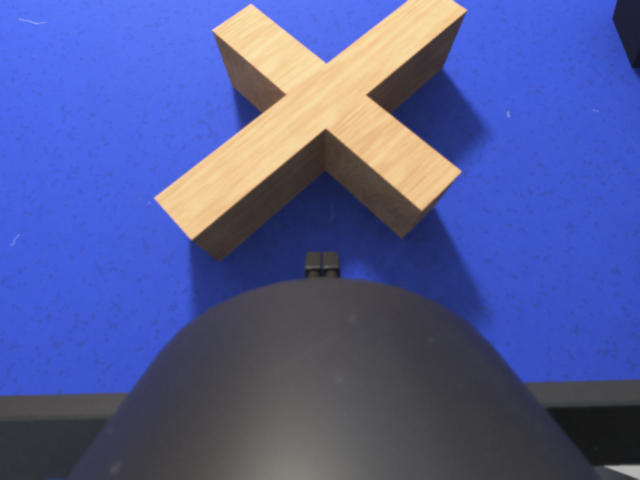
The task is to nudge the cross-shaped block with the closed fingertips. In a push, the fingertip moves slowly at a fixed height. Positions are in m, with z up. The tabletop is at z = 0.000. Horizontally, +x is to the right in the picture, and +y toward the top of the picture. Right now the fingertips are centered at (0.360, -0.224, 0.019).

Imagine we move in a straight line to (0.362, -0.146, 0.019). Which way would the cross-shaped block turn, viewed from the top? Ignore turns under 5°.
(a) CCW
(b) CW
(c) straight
c

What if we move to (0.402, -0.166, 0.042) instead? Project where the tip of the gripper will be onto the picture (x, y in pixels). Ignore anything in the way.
(426, 113)
